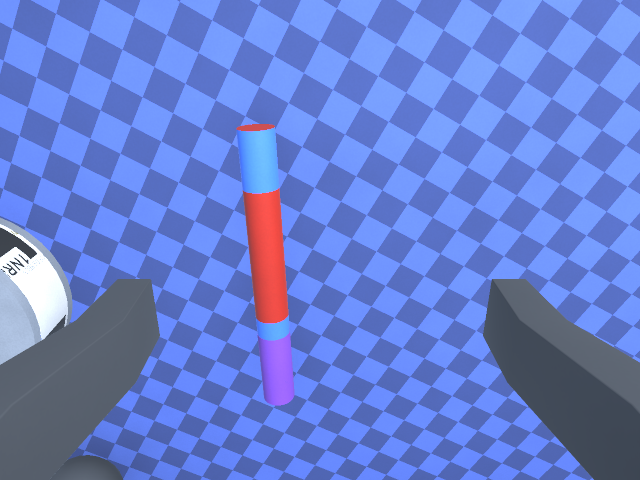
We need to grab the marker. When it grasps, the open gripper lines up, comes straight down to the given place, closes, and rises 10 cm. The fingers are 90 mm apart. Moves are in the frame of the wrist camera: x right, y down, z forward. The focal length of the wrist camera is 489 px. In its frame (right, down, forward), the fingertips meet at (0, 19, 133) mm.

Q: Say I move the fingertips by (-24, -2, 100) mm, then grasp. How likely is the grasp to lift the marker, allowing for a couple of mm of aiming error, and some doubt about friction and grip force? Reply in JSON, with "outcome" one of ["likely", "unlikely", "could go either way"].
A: {"outcome": "likely"}
